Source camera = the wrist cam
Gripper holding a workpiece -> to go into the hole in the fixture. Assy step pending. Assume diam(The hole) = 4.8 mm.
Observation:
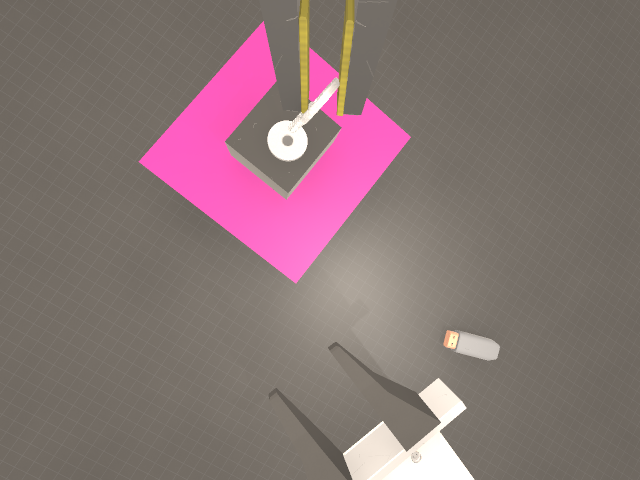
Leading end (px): [292, 128]
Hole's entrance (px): [287, 140]
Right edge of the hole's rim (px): [293, 141]
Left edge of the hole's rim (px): [282, 139]
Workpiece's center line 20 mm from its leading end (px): [306, 114]
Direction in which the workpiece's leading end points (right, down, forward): [-0.36, -0.05, 0.93]
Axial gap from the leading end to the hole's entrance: 11.8 mm
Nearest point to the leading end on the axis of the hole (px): [288, 132]
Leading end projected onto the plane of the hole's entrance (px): [291, 136]
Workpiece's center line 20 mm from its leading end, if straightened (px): [295, 110]

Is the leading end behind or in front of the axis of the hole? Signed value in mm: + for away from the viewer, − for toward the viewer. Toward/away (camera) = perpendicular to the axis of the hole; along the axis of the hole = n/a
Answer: +2.0

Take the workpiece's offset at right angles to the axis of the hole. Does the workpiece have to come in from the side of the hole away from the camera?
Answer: Yes

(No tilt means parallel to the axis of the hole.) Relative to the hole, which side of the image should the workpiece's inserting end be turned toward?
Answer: Right

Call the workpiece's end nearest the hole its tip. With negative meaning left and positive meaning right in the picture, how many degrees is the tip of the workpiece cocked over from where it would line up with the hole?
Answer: -11.9°

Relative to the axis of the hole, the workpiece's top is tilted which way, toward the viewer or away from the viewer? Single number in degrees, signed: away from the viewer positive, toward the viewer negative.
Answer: -1.3
